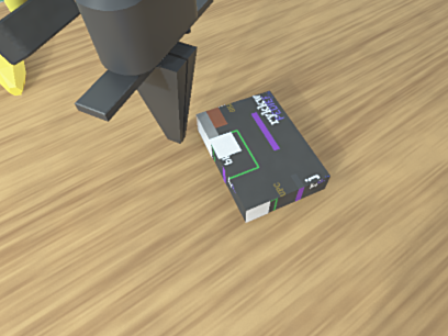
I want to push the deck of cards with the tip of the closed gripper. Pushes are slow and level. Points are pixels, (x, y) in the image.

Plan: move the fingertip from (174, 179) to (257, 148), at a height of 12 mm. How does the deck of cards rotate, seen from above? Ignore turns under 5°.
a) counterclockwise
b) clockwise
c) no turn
c

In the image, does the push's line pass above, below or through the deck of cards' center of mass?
Through it

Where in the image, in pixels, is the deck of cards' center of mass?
(258, 150)
